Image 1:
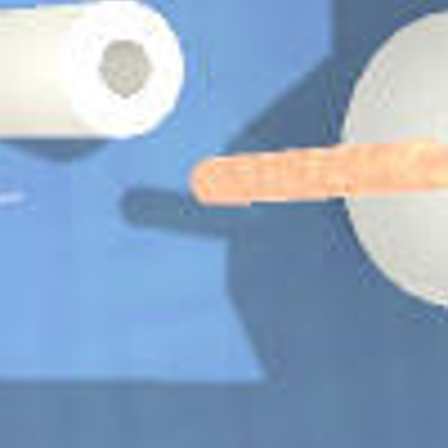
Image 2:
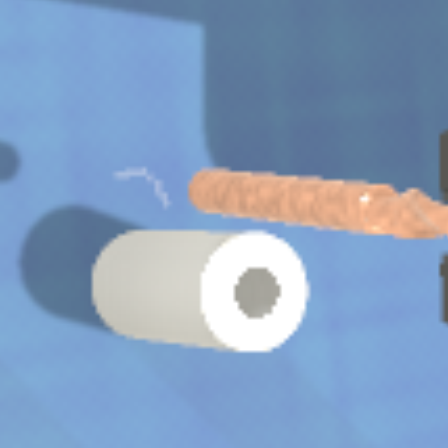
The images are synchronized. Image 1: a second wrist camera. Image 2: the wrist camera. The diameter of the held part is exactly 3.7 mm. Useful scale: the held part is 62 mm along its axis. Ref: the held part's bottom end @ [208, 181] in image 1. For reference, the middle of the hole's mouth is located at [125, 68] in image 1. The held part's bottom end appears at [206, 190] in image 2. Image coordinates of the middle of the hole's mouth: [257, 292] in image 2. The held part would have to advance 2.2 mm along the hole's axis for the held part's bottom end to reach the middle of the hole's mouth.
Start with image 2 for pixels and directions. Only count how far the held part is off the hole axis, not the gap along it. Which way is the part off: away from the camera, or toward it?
toward

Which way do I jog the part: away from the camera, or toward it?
away

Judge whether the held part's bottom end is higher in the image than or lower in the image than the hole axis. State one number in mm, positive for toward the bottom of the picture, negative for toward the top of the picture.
-8.6

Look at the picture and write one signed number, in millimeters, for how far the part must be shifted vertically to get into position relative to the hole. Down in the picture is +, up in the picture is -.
+8.6 mm
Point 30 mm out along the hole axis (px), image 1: [353, 57]
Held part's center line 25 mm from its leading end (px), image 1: [403, 167]
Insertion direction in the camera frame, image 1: [-0.66, -0.01, 0.75]
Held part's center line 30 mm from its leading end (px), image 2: [398, 211]
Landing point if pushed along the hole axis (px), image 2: [194, 190]
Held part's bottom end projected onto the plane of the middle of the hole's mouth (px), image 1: [194, 181]

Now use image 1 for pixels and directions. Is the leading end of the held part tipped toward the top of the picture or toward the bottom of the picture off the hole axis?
Down

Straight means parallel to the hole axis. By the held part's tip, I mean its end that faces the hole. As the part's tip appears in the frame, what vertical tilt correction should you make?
Tip tilted up
